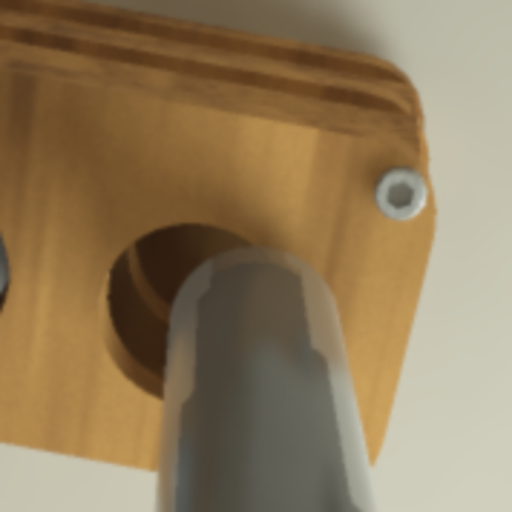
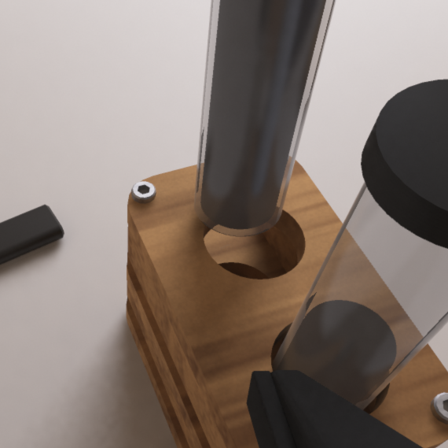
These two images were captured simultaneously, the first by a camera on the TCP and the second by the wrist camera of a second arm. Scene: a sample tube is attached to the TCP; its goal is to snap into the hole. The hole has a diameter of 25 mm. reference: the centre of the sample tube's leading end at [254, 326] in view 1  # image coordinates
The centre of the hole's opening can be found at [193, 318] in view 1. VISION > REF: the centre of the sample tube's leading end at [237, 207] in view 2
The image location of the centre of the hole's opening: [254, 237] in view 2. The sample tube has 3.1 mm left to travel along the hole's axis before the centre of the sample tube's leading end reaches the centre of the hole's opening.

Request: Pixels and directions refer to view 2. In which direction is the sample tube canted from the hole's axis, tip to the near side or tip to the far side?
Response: Near side

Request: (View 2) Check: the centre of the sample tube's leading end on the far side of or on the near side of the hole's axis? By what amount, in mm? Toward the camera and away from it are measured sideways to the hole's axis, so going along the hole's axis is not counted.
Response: 5.5 mm to the far side

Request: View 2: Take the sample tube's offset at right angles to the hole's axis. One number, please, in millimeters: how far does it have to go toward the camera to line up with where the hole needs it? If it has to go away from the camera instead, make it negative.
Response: +5.5 mm

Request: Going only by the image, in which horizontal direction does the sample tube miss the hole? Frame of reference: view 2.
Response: Leftward

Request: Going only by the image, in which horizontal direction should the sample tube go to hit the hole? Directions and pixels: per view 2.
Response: Rightward

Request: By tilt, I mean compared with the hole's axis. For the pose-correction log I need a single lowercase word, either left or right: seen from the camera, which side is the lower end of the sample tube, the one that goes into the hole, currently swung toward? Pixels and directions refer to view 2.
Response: right

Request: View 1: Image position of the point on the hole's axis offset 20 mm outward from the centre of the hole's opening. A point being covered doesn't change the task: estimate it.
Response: [175, 373]

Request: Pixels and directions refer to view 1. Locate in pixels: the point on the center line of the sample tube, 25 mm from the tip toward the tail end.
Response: [258, 401]

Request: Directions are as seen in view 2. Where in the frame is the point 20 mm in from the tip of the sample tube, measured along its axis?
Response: [248, 142]

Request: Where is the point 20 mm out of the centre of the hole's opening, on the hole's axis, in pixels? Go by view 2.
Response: [271, 180]

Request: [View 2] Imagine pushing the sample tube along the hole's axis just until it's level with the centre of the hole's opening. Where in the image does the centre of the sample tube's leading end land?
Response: [234, 215]

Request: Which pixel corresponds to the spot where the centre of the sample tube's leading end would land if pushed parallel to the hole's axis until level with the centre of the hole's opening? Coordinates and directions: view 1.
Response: [255, 318]

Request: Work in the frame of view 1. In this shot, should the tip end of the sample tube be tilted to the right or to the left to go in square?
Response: It should be tilted to the right.

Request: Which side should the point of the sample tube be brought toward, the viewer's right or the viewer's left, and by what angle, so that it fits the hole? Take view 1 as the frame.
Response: The viewer's right, 5.0°
